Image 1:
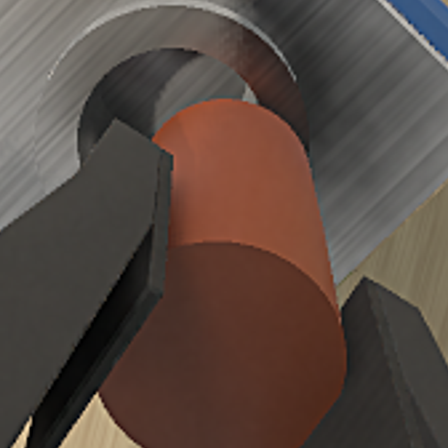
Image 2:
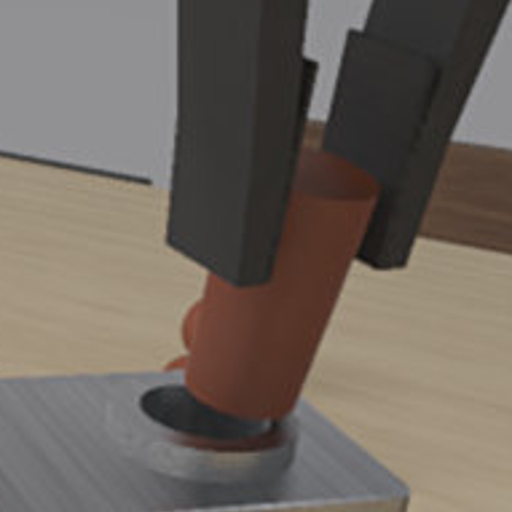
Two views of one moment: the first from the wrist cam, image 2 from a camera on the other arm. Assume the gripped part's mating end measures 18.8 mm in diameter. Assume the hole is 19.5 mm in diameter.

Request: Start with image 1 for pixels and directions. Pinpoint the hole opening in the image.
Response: (171, 141)
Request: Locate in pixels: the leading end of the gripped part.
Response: (225, 178)
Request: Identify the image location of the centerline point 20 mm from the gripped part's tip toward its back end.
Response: (221, 270)
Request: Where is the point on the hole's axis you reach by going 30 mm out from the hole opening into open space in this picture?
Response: (171, 237)
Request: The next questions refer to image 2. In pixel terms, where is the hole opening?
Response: (204, 410)
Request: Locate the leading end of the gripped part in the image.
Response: (239, 389)
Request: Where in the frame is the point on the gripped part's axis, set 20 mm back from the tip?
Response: (278, 267)
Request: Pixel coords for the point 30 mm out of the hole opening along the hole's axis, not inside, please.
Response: (239, 212)
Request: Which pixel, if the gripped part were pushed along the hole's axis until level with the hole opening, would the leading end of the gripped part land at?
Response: (237, 404)
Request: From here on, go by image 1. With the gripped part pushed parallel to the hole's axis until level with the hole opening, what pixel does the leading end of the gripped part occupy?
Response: (225, 171)
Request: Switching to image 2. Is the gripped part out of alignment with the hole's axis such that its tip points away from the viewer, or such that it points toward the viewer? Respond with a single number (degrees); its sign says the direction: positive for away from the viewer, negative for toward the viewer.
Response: +4.6
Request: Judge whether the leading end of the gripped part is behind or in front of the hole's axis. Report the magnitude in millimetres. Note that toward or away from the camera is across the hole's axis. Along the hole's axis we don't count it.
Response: 4.5 mm behind
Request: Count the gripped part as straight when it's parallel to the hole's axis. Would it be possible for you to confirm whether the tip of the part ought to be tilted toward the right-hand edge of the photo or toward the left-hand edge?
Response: It ought to be tilted toward the right-hand edge.
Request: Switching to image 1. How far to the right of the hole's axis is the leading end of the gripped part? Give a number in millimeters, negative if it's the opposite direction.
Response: +5.3
